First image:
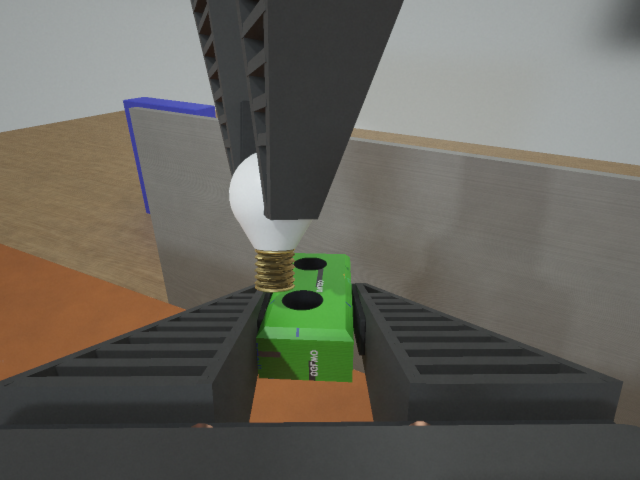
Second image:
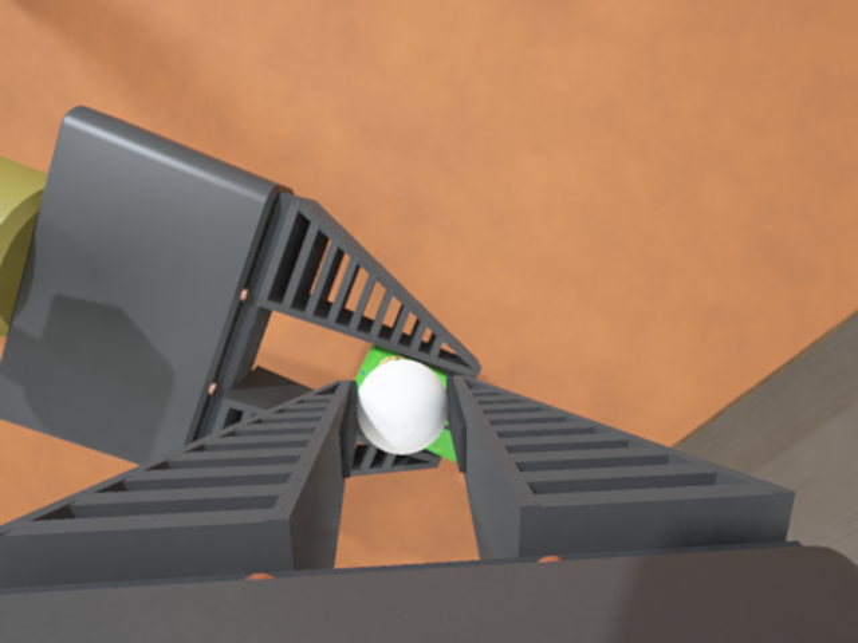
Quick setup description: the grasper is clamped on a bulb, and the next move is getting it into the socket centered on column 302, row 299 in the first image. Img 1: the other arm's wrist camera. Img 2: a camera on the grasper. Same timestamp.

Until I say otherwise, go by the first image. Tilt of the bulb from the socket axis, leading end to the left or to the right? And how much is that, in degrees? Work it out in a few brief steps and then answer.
Leading end at [274, 287]
10 mm back along its center line: [274, 254]
If it were straight, that would be at [273, 256]
The difference has a component of 1.3 px to the right
At about 3.48 px/mm, that's 1.3 / 3.48 = 0.4 mm
Its tail end leans asin(0.4 / 10) = 2° that way, so its leading end points to the left
Answer: Left, 2°
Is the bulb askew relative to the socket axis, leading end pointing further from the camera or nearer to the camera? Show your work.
If it were straight, the bulb would be seen about 63° from end-on
It's seen about 75° from end-on
Its tail end leans 75 - 63 = 12° further from the camera, so its leading end points nearer to the camera
Answer: Nearer
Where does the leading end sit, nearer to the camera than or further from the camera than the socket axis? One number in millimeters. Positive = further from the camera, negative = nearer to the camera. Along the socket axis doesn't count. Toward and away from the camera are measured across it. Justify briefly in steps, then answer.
The first image: leading end at [274, 287], socket at [302, 299]
The second image: leading end at [394, 372], socket at [406, 393]
Let g be the gap along the axis, d the offset away from the first image's camera, and s the offset to the right in the first image
s ≈ -8.4 mm
In the first image it looks 3.7 mm out along the axis: 0.88 g + 0.48 d + 0.02 s = 3.7
In the second image it looks -5.6 mm across the axis (right is positive): 1.0 d - 0.06 s = -5.6
Solving: g = 7.7 mm, d = -6.1 mm
Answer: -6.1
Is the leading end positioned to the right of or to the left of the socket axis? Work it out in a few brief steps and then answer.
Leading end at [274, 287], socket at [302, 299]
Gap along the axis ≈ 7.8 mm
Pushed straight in, it lands at [275, 310]
Its miss has a component of 27.0 px to the left
Scale that way ≈ 3.22 px/mm
Offset = 27.0 / 3.22 = 8.4 mm
Answer: Left
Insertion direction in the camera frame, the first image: [0.00, 0.94, 0.34]
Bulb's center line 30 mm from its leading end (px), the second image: [403, 410]
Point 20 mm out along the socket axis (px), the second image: [400, 413]
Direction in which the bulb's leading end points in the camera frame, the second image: [-0.16, -0.26, 0.95]
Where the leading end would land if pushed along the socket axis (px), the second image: [396, 366]
